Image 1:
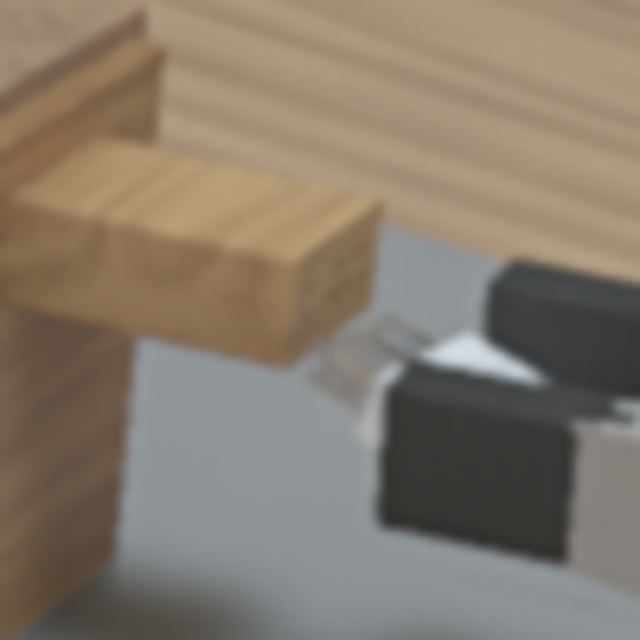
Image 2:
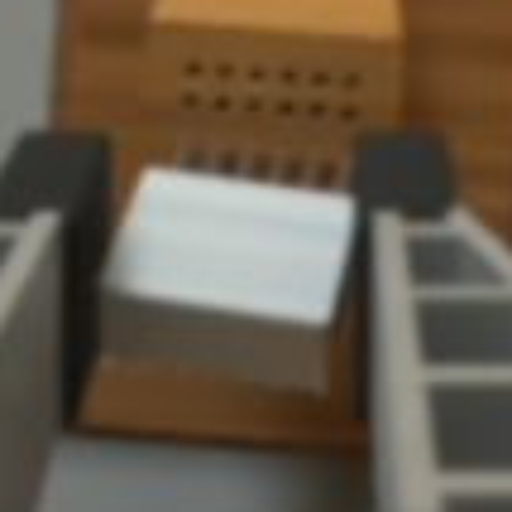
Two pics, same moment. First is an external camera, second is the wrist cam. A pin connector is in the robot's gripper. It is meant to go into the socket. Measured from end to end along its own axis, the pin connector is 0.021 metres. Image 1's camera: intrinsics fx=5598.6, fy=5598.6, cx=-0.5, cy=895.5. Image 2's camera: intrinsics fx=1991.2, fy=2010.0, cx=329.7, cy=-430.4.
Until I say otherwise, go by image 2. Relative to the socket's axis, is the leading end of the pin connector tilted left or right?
Right

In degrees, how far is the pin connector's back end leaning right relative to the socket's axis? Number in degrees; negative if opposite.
-7

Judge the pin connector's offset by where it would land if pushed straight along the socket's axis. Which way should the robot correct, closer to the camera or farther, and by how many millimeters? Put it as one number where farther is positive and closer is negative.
-5.2 mm

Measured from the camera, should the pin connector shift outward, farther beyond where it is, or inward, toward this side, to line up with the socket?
Inward

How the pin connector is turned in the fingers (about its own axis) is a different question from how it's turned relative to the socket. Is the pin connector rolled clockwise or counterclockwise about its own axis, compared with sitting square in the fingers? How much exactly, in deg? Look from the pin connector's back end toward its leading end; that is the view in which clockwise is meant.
Clockwise, 3°

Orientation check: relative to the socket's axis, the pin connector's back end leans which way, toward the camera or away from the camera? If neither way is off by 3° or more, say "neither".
Away
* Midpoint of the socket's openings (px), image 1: (335, 283)
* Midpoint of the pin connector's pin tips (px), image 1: (345, 343)
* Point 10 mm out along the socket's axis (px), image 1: (443, 307)
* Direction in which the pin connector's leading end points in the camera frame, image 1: [-0.79, -0.53, 0.32]
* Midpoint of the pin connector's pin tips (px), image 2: (267, 164)
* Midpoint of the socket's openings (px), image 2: (271, 93)
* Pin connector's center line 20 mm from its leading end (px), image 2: (214, 328)
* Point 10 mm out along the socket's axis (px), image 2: (267, 131)
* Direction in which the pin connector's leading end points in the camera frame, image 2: [0.15, -0.28, 0.95]
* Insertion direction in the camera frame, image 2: [0.00, -0.02, 1.00]
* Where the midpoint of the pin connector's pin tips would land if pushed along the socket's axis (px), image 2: (267, 158)
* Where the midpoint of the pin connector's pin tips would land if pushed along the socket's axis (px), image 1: (329, 340)

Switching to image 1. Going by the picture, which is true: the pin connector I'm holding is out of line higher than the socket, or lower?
lower

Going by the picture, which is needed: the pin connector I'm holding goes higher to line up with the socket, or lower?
higher
